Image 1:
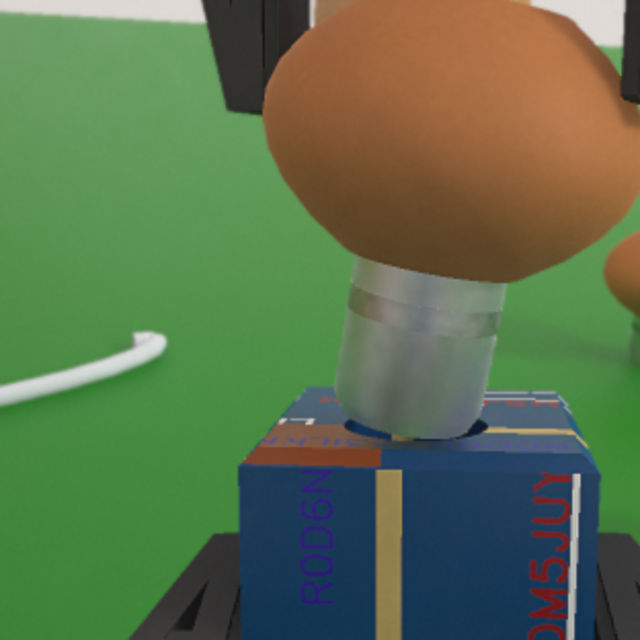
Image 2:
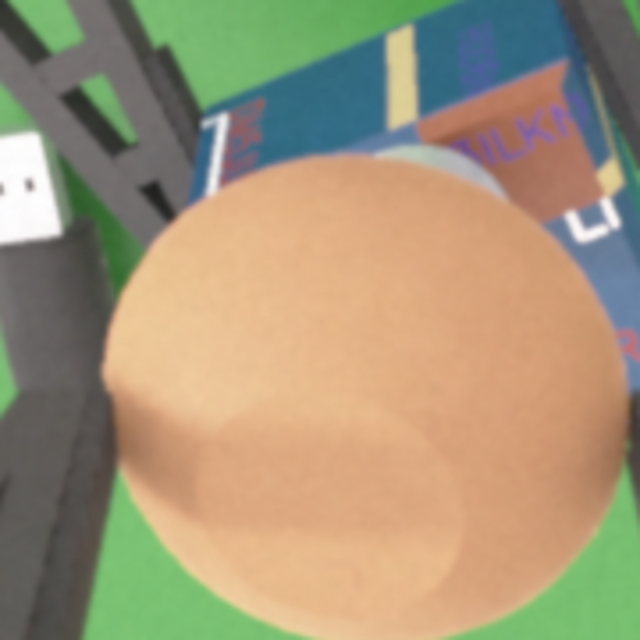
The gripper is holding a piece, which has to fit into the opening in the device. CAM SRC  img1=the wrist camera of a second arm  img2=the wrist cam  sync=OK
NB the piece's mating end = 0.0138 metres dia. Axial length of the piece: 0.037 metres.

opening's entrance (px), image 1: [416, 425]
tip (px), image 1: [404, 416]
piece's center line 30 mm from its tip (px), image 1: [465, 85]
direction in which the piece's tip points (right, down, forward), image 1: [-0.18, 0.95, 0.26]
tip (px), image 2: [427, 217]
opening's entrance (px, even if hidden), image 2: [446, 269]
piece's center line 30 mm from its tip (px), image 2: [350, 443]
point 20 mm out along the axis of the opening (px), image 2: [457, 414]
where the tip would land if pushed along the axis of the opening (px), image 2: [426, 205]
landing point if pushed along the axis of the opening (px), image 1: [404, 437]

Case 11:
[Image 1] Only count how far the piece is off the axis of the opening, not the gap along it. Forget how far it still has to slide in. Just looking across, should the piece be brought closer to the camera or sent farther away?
farther away

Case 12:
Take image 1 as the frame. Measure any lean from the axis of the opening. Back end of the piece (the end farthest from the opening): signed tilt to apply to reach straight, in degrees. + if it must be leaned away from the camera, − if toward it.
5°

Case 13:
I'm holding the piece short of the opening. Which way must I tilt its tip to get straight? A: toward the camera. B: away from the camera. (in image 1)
A

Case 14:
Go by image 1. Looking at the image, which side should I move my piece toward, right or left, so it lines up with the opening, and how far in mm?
Right, 1.1 mm

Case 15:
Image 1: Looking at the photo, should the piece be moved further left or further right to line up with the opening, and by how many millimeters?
Further right, 1.1 mm
